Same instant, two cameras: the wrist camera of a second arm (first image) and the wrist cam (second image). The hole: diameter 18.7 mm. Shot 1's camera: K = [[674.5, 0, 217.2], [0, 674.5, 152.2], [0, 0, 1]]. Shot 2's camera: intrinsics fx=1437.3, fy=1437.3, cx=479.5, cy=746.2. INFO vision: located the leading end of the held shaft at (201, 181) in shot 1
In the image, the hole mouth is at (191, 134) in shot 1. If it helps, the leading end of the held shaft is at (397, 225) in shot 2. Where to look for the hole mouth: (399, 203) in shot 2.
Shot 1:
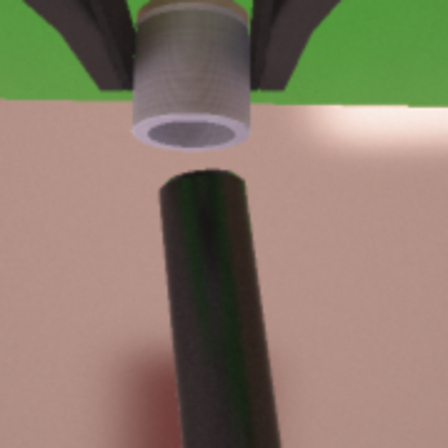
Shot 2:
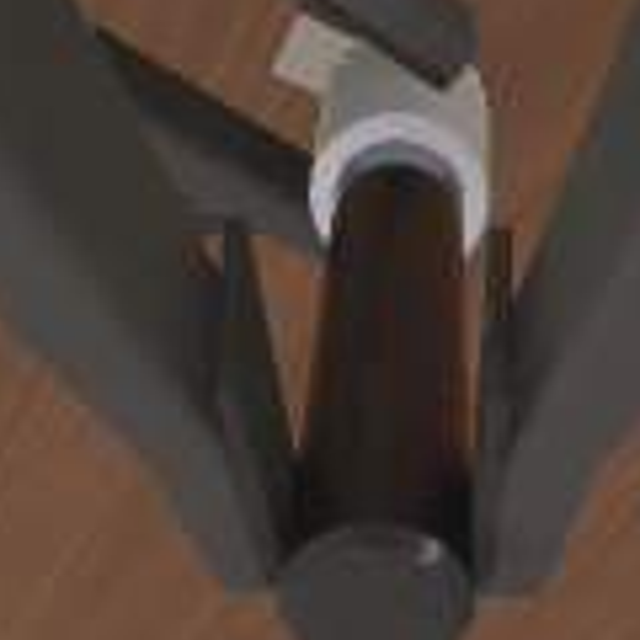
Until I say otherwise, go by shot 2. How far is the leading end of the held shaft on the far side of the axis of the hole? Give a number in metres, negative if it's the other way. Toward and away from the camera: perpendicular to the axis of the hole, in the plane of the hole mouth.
-0.002
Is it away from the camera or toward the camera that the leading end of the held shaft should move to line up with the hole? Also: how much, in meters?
Away, 0.002 m
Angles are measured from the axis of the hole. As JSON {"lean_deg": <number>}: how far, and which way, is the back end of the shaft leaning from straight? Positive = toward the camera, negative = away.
{"lean_deg": 8}
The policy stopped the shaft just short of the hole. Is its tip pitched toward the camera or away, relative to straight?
Its tip is pitched away from the camera.
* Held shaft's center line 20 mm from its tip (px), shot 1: (212, 278)
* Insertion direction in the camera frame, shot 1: [0.00, -0.96, 0.28]
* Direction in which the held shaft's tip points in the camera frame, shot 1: [-0.12, -0.93, 0.34]
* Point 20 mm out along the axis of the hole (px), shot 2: (394, 281)
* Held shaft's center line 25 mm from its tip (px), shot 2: (393, 307)
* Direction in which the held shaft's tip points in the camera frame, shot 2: [-0.02, -0.67, 0.74]
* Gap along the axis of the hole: 0.010 m
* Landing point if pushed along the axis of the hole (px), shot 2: (400, 186)
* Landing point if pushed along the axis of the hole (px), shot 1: (201, 133)
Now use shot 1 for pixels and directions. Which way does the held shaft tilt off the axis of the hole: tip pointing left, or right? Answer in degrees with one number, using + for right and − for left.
-7
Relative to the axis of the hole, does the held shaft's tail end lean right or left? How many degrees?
Right, 7 degrees
